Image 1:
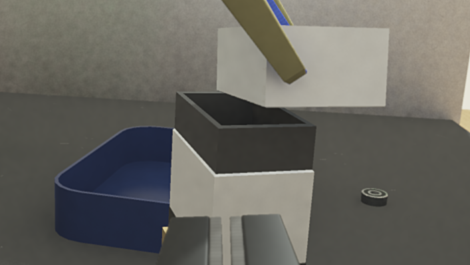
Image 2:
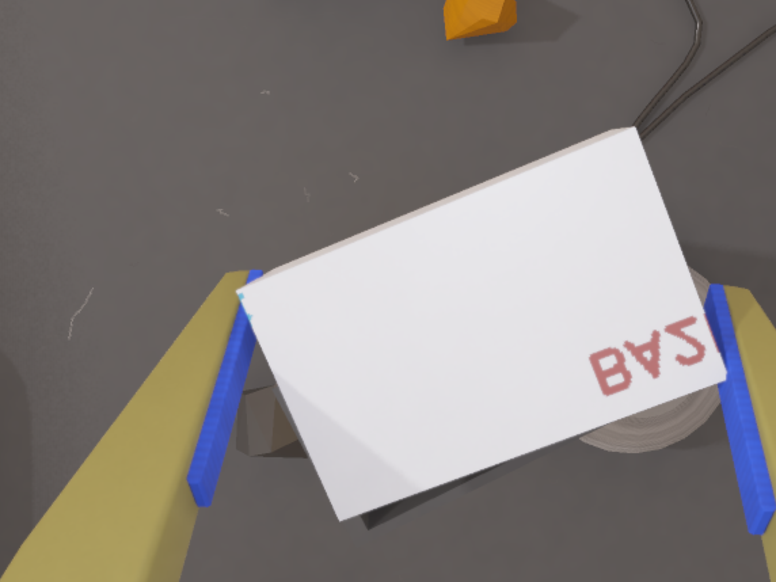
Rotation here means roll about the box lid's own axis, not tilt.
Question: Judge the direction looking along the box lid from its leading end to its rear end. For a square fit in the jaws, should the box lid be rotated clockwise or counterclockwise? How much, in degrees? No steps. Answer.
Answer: counterclockwise, 24°
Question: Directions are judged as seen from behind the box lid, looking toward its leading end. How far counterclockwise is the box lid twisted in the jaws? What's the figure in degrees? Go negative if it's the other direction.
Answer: 24
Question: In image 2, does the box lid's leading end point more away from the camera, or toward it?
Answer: away
